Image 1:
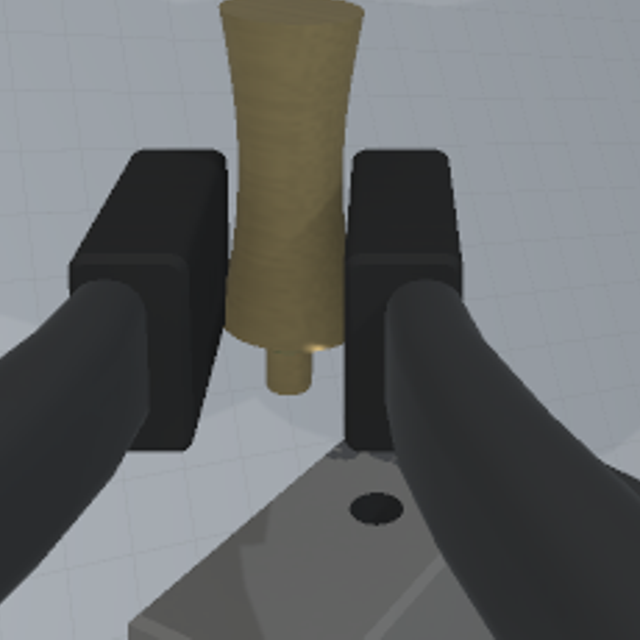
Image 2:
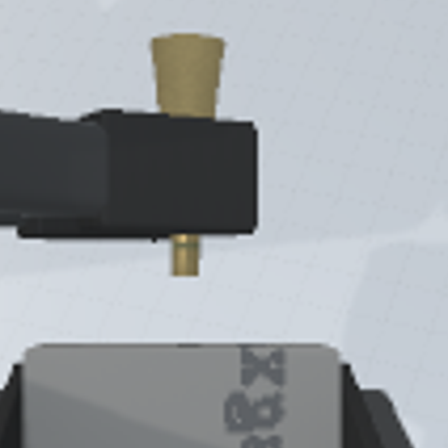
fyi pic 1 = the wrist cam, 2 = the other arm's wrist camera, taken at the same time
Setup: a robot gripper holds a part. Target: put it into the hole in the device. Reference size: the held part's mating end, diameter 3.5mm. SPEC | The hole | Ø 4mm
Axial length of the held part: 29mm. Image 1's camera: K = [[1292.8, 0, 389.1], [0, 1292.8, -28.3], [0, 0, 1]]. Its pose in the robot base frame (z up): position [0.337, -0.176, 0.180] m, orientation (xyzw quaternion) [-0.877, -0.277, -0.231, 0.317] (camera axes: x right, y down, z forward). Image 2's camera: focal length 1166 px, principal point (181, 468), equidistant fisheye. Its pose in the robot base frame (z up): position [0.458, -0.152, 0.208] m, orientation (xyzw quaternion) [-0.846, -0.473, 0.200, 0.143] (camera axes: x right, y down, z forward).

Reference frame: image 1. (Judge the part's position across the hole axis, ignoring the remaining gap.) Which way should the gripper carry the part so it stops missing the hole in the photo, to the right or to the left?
It should carry it to the right.

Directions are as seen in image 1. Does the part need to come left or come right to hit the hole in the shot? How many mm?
Right, 7 mm

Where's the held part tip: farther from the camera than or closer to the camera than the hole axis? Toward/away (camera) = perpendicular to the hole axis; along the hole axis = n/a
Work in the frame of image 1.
farther

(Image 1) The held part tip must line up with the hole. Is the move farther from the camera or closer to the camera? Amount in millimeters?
4 mm closer

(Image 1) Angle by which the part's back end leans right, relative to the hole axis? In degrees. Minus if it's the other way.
1.2

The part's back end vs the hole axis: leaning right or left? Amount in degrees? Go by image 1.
1.2 degrees right

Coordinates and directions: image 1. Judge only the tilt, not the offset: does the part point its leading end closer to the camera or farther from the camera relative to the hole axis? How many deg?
0.0 degrees
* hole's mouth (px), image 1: (376, 508)
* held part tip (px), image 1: (288, 384)
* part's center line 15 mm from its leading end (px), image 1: (290, 197)
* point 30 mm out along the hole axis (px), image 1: (375, 123)
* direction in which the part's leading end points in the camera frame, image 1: [-0.02, 0.98, 0.20]
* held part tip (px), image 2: (184, 276)
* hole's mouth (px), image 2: (189, 344)
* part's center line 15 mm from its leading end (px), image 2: (186, 155)
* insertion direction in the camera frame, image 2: [0.00, 0.99, 0.15]
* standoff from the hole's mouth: 8 mm
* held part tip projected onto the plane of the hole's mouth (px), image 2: (184, 342)
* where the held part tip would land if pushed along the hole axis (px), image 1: (290, 481)
